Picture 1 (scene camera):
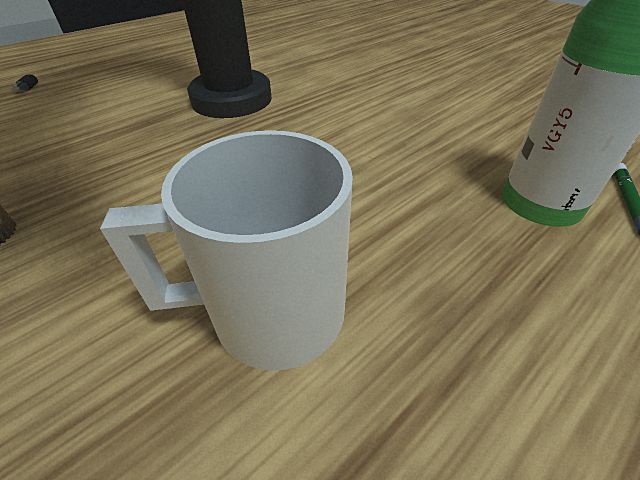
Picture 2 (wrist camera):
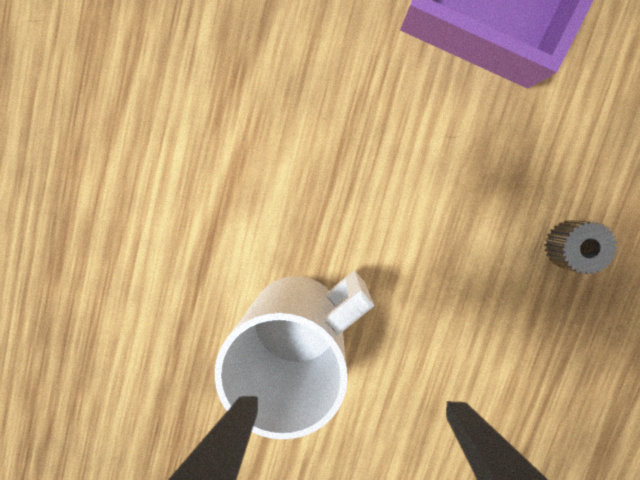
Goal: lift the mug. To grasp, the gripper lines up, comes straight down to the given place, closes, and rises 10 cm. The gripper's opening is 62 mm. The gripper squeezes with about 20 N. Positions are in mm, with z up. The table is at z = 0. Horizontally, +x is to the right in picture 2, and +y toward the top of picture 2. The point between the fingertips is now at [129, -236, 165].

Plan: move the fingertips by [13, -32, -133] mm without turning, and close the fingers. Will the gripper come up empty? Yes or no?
No
